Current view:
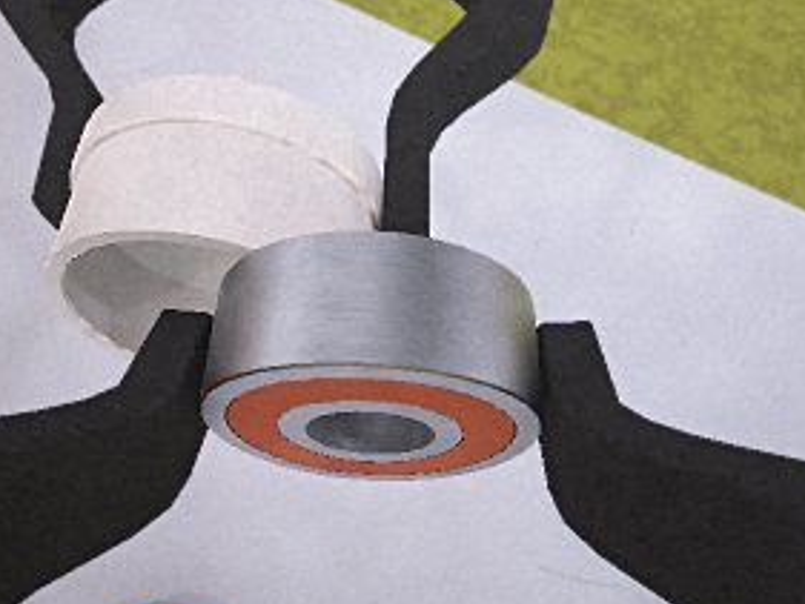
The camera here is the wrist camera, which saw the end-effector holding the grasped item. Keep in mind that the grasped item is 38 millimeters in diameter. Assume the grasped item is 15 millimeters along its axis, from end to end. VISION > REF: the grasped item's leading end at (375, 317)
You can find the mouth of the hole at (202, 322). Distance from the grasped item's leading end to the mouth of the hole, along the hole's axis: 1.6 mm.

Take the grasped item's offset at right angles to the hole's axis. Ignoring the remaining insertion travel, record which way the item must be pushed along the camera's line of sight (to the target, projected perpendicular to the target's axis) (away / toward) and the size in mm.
Away, 12 mm
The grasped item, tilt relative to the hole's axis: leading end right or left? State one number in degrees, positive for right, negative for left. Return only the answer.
0
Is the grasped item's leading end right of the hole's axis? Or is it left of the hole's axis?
right
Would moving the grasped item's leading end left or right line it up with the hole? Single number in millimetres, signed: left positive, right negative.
22
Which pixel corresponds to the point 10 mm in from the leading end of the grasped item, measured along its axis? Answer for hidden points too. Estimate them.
(372, 392)
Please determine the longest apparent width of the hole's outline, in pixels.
288
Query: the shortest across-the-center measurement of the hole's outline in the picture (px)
125
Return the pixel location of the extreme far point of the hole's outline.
(206, 377)
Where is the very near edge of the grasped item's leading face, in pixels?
(403, 233)
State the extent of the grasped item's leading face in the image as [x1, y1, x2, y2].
[219, 230, 534, 379]
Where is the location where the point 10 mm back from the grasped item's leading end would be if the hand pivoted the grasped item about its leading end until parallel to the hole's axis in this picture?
(372, 392)
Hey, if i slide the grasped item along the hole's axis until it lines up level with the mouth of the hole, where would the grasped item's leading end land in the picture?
(376, 306)
